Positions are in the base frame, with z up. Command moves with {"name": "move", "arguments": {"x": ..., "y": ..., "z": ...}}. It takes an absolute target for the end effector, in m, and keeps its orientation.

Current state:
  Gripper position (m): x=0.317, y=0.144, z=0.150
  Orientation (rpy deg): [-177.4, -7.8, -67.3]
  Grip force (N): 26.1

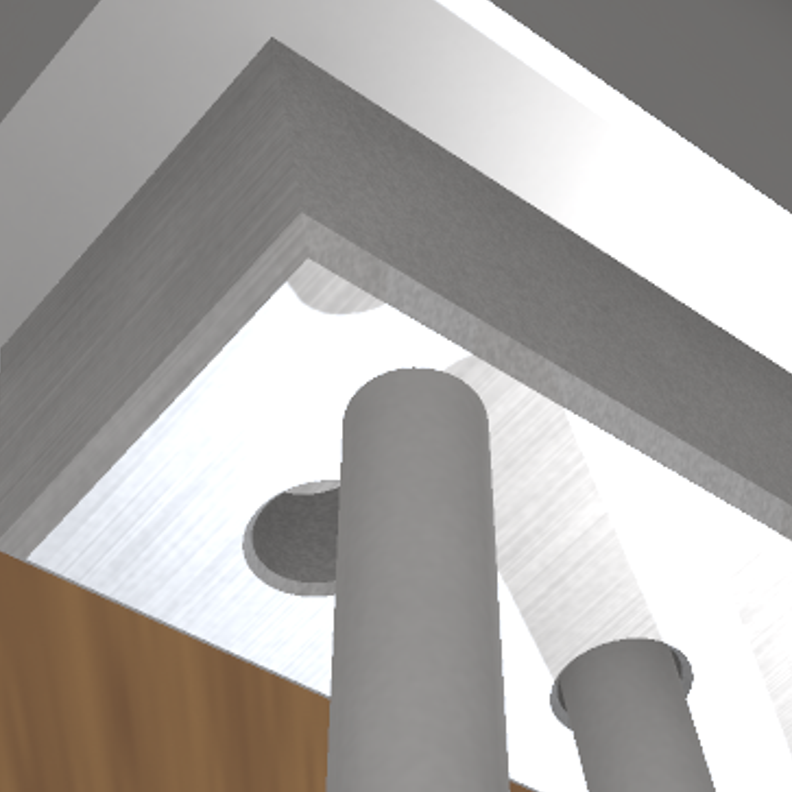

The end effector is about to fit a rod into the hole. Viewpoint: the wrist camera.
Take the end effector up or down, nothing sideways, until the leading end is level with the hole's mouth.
{"name": "move", "arguments": {"x": 0.317, "y": 0.144, "z": 0.142}}
